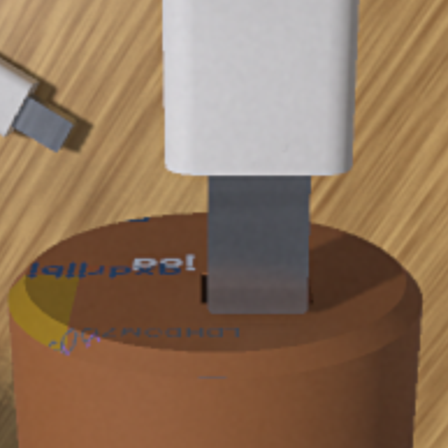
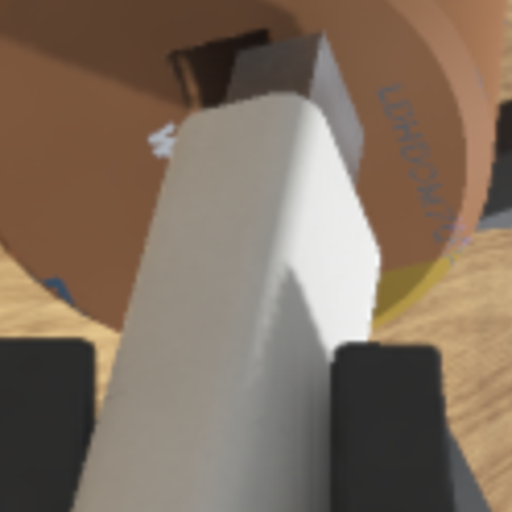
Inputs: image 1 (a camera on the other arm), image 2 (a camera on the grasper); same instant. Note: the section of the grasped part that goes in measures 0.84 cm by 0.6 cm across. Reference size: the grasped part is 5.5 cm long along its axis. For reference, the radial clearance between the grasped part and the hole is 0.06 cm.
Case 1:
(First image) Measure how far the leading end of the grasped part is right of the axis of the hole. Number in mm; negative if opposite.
0.2
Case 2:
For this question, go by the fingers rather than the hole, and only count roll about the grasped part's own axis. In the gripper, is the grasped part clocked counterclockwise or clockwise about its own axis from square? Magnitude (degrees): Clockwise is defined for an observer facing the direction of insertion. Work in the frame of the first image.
22° counterclockwise
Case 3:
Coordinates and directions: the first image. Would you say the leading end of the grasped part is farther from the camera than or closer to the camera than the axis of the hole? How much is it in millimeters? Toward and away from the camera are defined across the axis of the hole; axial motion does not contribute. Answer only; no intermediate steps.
4.5 mm closer
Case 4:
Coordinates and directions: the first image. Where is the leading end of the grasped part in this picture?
[256, 300]
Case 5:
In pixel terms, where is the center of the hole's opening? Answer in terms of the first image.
[255, 287]
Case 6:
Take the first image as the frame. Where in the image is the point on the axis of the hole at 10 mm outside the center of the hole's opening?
[256, 180]
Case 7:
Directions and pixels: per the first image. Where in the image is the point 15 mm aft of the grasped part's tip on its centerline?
[258, 132]
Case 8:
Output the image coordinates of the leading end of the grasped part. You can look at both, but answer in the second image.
[302, 90]
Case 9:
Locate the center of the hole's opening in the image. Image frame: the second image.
[241, 101]
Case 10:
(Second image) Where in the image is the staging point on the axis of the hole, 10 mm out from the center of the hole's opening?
[221, 186]
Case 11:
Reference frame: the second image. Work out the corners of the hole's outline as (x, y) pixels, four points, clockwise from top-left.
[166, 55], [266, 29], [314, 147], [217, 170]
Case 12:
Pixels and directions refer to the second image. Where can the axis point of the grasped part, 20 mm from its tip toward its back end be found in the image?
[264, 270]
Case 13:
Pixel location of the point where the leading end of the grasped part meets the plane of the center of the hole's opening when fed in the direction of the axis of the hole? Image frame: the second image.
[303, 86]
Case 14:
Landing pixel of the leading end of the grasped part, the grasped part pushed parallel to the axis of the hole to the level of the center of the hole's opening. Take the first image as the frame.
[256, 306]
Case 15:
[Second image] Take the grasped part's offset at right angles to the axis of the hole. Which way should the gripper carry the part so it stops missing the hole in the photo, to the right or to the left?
It should carry it to the left.
